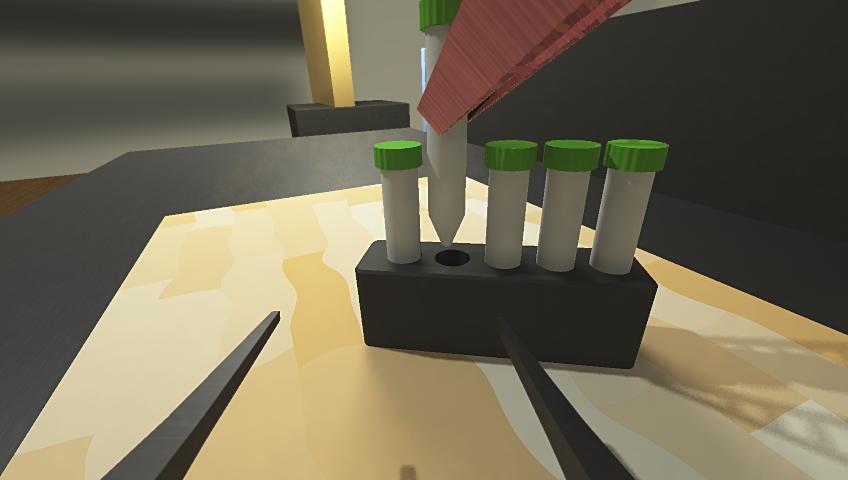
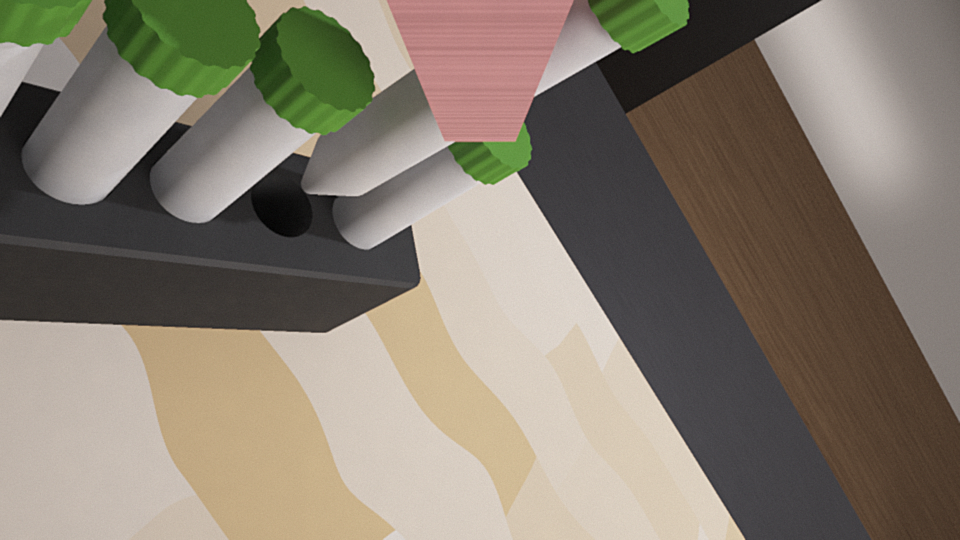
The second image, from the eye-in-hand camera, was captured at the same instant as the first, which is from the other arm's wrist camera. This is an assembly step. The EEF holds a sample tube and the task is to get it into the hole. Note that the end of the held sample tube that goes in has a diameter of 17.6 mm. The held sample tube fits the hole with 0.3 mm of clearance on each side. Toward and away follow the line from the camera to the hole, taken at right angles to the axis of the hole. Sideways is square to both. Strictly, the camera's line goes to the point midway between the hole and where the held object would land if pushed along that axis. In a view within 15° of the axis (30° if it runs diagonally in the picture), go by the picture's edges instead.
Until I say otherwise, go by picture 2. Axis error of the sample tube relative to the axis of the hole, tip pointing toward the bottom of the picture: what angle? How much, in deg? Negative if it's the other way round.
-3.0
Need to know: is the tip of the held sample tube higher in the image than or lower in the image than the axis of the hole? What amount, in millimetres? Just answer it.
higher, 0.1 mm
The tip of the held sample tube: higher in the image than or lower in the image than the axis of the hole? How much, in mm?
higher, 0.1 mm
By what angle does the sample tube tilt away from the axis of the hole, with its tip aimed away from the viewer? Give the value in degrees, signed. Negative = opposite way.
+2.4
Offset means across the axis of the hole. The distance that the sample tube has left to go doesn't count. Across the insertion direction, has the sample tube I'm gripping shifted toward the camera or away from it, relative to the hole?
It has shifted away from the camera.
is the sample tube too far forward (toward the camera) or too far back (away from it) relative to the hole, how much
too far back, 3.6 mm
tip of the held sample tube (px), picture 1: [446, 244]
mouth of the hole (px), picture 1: [452, 257]
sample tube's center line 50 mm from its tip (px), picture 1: [446, 140]
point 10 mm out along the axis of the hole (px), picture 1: [452, 239]
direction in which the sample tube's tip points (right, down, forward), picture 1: [0.02, 0.93, 0.36]
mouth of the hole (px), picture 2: [282, 205]
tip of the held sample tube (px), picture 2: [308, 185]
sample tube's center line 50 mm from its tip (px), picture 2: [442, 101]
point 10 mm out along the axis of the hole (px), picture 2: [304, 189]
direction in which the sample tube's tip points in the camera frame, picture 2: [-0.73, 0.29, 0.62]
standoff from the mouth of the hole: 8.2 mm
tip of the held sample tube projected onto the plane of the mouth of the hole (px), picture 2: [290, 199]
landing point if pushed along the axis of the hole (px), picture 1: [446, 259]
